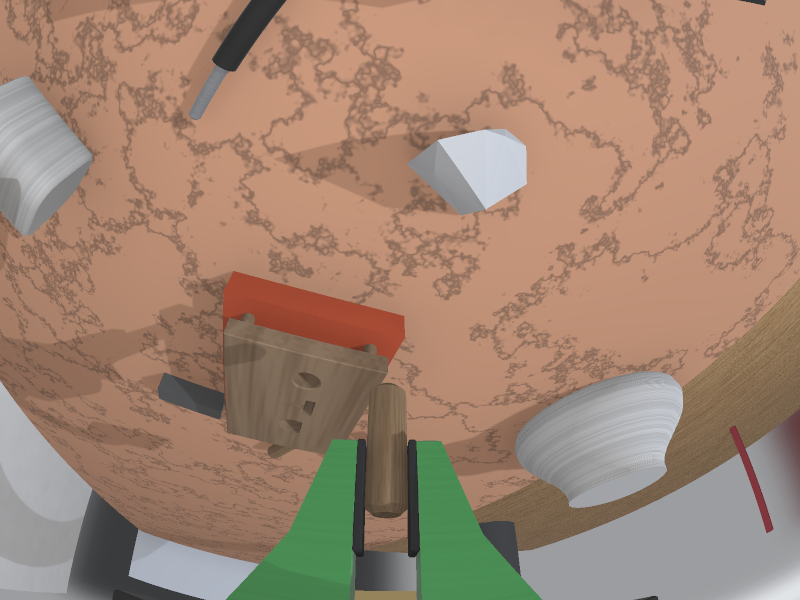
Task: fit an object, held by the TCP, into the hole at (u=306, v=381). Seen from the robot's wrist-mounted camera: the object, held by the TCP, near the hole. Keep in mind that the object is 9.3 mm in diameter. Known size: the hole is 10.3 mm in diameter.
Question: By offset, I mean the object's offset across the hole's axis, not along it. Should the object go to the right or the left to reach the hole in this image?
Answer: The left

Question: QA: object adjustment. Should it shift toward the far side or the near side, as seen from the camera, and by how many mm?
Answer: Far side, 37 mm

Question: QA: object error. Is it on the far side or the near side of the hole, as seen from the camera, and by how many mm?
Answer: Near side, 37 mm
